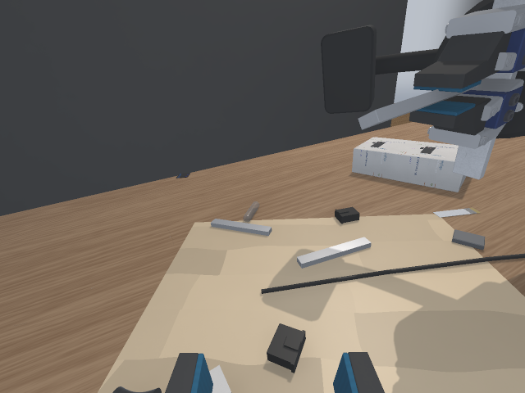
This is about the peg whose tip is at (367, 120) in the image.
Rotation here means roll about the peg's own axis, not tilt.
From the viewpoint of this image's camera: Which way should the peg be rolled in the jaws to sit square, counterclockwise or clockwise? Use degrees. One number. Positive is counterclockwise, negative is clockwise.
-29
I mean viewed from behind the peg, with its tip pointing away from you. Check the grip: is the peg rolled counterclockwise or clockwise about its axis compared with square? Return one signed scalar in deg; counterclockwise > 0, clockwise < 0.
-29
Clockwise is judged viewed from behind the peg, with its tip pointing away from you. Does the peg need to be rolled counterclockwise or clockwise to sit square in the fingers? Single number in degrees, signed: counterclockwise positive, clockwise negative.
+29
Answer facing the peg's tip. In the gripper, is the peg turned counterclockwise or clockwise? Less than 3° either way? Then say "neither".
counterclockwise
